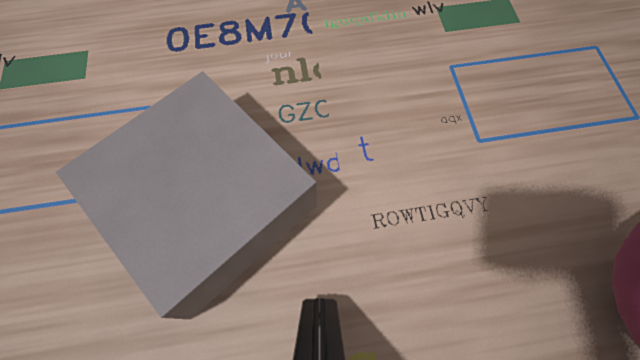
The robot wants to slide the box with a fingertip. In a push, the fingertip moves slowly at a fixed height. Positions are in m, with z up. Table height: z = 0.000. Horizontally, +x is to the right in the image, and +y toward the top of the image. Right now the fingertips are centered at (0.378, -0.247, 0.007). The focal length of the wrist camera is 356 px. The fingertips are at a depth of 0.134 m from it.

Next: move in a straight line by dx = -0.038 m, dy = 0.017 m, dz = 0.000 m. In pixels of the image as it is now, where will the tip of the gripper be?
(222, 256)

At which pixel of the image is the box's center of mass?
(196, 190)

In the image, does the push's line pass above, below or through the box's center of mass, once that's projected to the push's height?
Below it

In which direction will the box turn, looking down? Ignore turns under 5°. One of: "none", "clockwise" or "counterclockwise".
clockwise

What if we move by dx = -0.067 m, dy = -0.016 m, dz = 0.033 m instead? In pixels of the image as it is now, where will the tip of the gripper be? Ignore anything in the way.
(74, 358)

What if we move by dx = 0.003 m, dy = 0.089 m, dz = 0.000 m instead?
(326, 103)
